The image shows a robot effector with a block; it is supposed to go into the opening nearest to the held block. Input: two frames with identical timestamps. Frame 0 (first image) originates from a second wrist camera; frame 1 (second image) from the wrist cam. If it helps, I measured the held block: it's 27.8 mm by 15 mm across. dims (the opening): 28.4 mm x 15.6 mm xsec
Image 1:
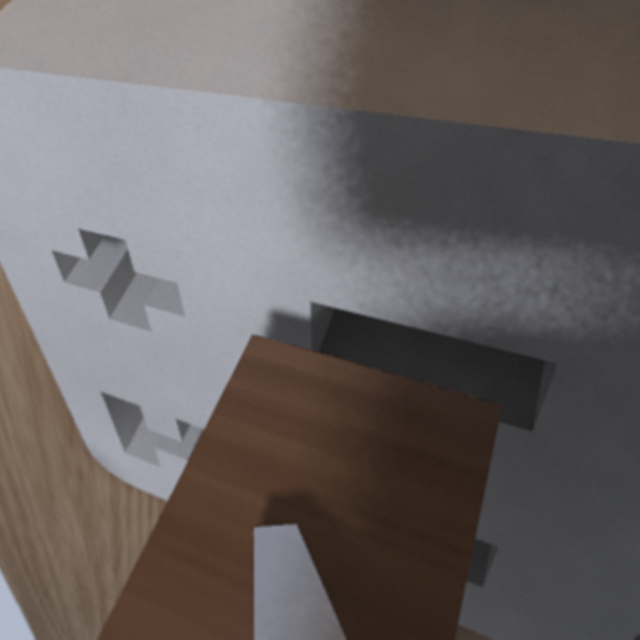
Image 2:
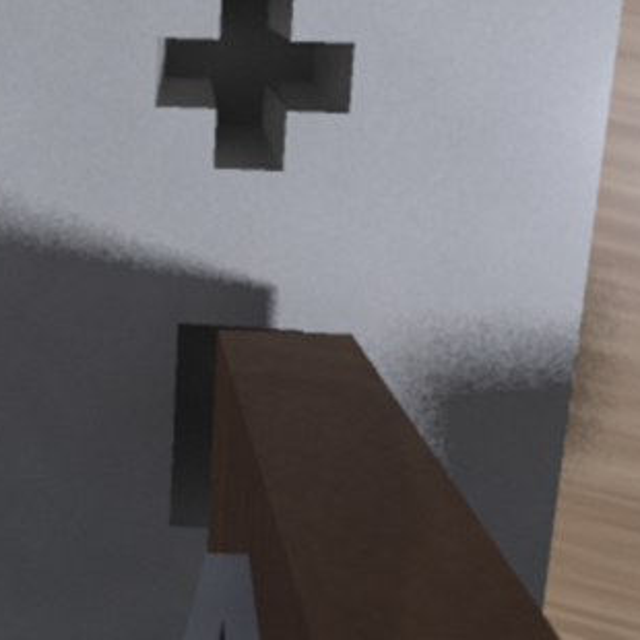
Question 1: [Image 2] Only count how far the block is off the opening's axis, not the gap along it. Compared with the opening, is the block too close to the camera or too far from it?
Too close
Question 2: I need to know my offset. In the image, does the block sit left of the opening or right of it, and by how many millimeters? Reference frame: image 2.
Right of it, 4.8 mm
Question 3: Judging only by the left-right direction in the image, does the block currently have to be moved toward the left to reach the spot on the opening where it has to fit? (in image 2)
Yes
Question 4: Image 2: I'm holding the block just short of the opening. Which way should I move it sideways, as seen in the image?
Left.
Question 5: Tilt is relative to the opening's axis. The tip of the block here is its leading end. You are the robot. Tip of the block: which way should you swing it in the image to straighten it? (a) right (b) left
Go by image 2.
a
